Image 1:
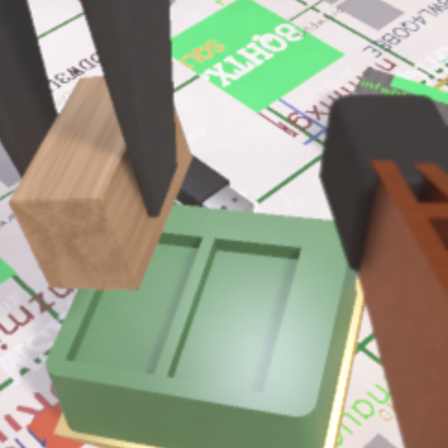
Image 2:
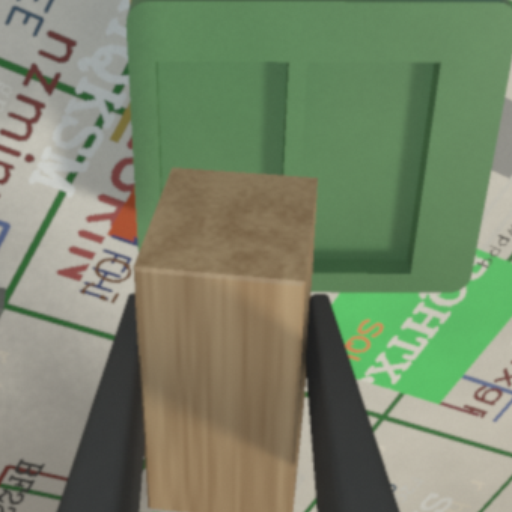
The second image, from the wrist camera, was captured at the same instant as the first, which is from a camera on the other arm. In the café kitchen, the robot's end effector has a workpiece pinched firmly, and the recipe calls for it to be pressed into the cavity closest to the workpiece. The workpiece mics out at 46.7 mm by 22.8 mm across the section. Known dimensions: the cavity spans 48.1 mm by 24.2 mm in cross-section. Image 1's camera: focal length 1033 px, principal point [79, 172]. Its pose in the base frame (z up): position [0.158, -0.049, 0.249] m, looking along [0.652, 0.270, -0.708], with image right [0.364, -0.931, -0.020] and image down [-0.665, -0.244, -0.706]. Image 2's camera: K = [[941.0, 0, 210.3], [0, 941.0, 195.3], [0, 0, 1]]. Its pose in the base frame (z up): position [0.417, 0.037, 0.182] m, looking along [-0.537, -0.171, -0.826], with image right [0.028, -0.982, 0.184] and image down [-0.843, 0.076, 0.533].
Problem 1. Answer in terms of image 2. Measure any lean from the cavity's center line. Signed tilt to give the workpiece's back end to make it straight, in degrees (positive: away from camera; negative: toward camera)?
+2°

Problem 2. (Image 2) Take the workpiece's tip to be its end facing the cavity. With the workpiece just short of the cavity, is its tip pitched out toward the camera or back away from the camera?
Back away from the camera

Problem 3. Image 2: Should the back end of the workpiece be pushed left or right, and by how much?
Right, 8°

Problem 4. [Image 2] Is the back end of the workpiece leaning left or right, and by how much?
Left, 8°

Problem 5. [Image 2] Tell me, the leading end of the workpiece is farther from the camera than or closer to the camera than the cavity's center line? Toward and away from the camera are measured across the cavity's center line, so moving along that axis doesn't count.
farther

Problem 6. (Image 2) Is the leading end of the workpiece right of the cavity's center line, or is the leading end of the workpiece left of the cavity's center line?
right

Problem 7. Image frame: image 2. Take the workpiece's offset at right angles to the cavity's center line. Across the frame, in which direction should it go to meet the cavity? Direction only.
left

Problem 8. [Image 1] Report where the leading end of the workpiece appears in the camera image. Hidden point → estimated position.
[124, 221]

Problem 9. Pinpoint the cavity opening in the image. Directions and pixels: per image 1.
[136, 295]

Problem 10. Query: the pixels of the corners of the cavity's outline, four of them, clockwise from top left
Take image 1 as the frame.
[122, 228], [203, 236], [153, 374], [65, 360]

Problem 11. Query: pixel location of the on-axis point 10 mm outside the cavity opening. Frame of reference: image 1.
[130, 270]

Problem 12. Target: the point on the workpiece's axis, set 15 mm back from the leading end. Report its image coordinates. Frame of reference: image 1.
[105, 174]

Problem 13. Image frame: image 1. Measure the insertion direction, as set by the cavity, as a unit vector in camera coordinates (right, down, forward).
[0.20, 0.74, 0.65]

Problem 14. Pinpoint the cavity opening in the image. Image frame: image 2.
[221, 174]

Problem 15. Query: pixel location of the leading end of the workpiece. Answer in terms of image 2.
[242, 291]

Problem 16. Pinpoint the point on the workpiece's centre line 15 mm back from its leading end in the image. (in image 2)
[230, 349]

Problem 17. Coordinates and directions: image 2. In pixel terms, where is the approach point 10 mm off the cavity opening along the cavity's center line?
[221, 203]

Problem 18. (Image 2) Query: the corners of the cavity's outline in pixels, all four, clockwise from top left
[155, 61], [288, 62], [279, 273], [163, 272]

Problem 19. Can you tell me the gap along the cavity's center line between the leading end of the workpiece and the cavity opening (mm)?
32.2

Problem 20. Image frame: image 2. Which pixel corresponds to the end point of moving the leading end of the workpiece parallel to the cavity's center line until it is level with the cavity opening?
[240, 189]

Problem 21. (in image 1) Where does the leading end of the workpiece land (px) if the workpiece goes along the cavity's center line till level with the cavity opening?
[146, 306]
